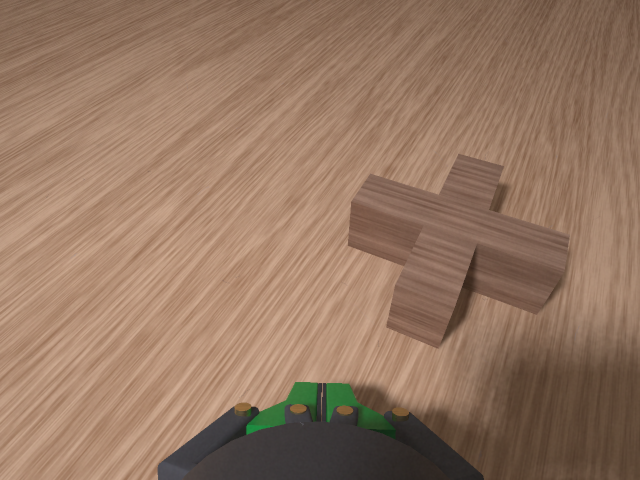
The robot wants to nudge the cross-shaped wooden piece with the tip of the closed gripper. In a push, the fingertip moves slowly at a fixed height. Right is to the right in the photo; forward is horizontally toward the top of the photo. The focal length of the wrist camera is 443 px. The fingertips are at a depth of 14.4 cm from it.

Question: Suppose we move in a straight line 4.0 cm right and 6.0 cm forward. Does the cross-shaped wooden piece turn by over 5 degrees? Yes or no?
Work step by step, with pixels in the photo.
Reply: The push goes from [321, 412] to [417, 271].
In the photo, it goes mostly up.
The center of mass is at [449, 240]. Projected to the push's height, it's at [453, 226].
The push's line passes through the center of mass.
Pushing up, through the center of mass, slides it with almost no turn.
Answer: No
